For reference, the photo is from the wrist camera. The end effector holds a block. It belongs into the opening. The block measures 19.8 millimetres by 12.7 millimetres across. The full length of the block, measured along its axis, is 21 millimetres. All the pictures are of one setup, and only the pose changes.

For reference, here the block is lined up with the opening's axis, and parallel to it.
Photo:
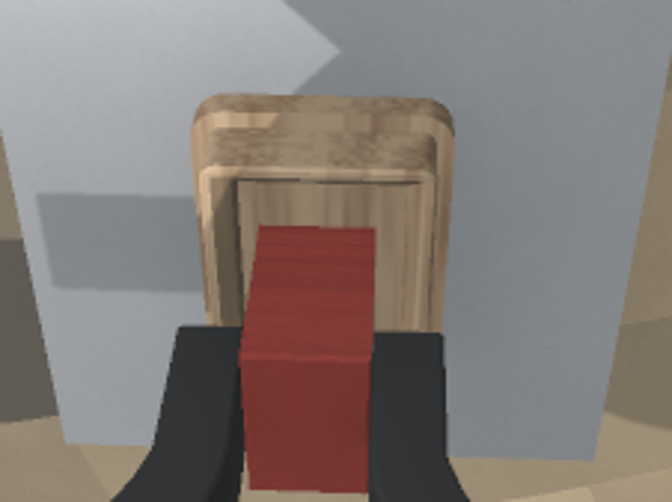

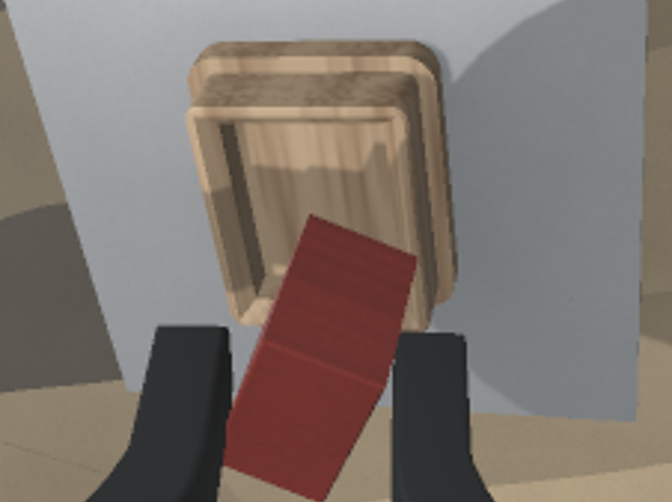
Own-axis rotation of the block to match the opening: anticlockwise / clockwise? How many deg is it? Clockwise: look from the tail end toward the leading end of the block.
25.9° anticlockwise
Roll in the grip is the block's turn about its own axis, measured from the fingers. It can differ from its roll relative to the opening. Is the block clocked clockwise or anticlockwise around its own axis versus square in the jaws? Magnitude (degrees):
18.6° clockwise
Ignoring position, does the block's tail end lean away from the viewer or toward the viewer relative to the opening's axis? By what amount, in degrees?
0.0°
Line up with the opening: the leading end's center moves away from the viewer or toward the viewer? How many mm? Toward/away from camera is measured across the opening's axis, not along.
1.4 mm toward
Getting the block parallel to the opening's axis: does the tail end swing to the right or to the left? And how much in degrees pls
0.0°
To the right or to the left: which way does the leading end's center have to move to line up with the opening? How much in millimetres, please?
5.3 mm left
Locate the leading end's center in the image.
[336, 295]
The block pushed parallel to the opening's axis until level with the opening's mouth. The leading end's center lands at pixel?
[350, 250]

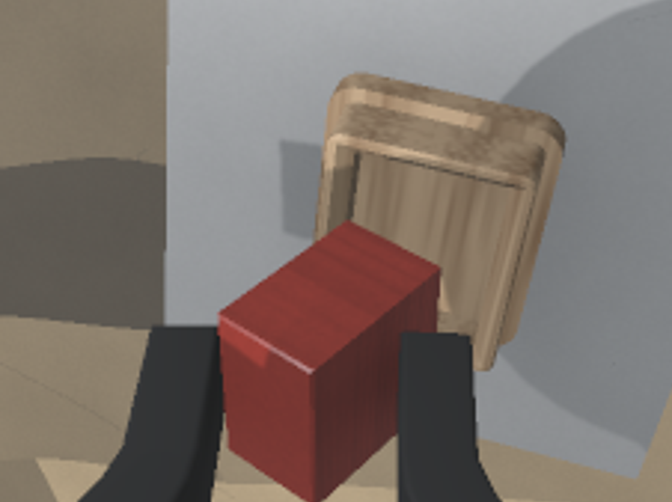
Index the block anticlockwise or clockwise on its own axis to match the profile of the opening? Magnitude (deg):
5.7° clockwise
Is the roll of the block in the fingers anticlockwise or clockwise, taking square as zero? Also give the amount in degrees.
0.2° clockwise
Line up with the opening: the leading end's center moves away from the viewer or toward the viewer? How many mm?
7.3 mm away
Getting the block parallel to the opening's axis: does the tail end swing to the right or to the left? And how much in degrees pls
24.8° right
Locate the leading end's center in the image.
[392, 311]
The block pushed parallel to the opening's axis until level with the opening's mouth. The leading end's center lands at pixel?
[424, 217]

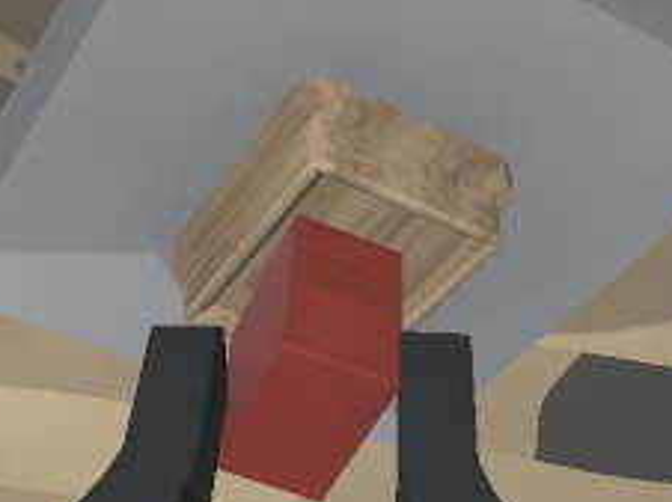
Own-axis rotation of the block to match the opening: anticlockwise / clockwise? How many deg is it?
7.6° clockwise
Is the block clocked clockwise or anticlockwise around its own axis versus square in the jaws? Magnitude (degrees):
24.2° clockwise
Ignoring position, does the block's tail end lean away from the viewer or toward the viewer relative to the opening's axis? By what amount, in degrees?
9.3° toward
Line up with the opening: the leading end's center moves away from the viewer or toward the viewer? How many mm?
3.4 mm away
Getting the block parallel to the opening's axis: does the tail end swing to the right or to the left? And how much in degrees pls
2.6° right
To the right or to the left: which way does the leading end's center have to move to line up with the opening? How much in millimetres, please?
2.6 mm right
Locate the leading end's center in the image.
[314, 293]
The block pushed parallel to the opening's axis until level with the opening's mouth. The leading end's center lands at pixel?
[315, 265]

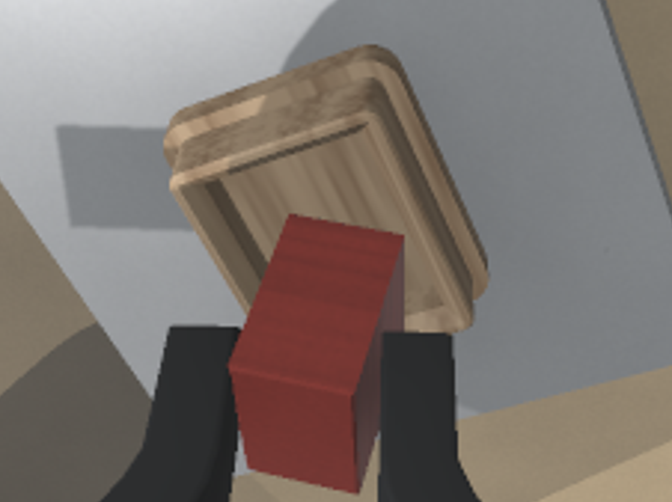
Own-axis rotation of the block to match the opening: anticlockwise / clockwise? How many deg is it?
23.1° anticlockwise
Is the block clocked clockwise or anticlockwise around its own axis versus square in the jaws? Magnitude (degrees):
1.6° anticlockwise
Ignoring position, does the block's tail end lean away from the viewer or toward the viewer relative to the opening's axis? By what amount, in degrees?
14.2° away
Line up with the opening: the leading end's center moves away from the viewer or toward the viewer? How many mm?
1.0 mm away
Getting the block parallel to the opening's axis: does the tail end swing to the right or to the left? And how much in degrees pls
11.4° right
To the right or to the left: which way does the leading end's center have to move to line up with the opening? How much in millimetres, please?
2.9 mm left
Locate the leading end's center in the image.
[349, 279]
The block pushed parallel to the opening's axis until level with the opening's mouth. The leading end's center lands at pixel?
[352, 252]

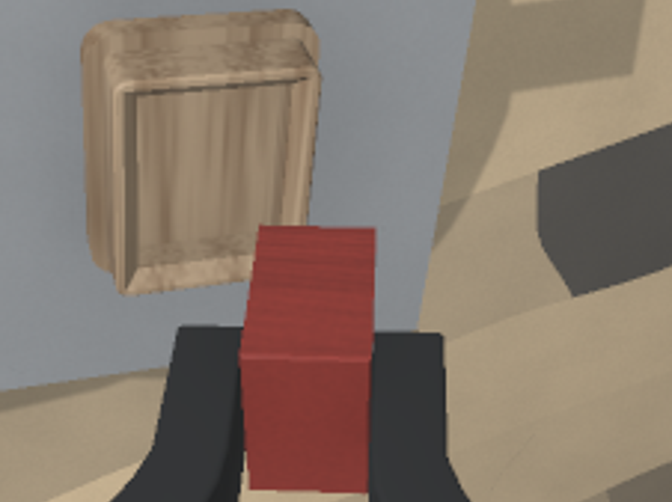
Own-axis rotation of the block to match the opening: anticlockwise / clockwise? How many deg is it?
5.8° clockwise
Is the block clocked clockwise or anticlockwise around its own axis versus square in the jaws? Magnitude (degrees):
0.0°
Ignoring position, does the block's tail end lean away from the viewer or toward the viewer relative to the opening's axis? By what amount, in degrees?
6.4° toward
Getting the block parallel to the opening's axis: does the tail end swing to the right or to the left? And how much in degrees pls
19.3° right
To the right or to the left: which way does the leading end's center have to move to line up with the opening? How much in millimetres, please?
6.2 mm left
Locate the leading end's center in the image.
[318, 293]
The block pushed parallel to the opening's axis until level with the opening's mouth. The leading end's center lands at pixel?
[264, 177]

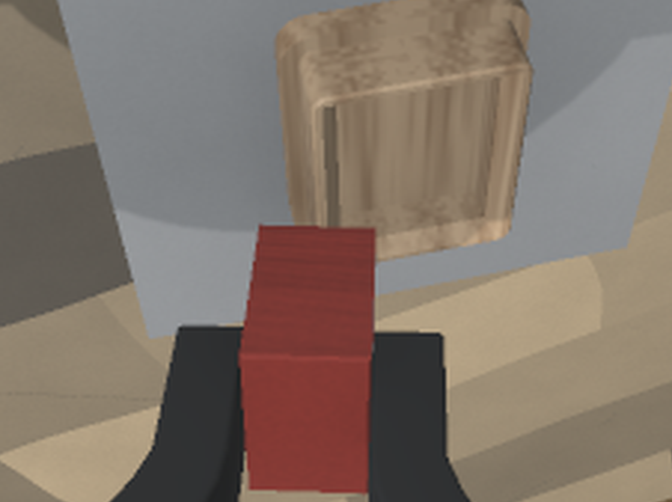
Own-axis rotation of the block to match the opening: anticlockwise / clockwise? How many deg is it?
2.4° anticlockwise
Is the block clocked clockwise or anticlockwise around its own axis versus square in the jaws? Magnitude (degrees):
0.0°
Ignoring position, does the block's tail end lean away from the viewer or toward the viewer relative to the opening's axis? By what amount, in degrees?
17.0° toward
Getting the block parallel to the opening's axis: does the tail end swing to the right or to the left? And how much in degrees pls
11.4° right
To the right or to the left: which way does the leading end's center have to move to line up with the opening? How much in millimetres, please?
15.2 mm right
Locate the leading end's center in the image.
[318, 293]
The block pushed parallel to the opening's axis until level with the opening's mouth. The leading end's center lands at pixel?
[295, 202]

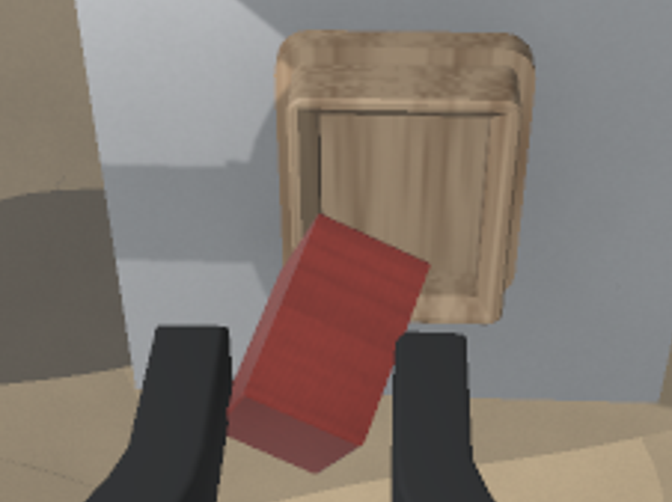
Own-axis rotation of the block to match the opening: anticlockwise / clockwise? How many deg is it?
20.7° anticlockwise
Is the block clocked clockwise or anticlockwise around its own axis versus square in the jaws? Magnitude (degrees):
16.1° clockwise
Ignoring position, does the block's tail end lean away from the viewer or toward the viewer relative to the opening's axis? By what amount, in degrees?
26.4° away
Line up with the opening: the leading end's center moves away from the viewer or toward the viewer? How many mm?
0.8 mm away
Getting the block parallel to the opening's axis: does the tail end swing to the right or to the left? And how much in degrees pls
18.0° right
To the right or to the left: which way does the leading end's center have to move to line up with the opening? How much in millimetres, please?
5.4 mm right
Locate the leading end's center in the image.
[351, 265]
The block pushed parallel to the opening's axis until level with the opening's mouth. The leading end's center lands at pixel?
[354, 213]
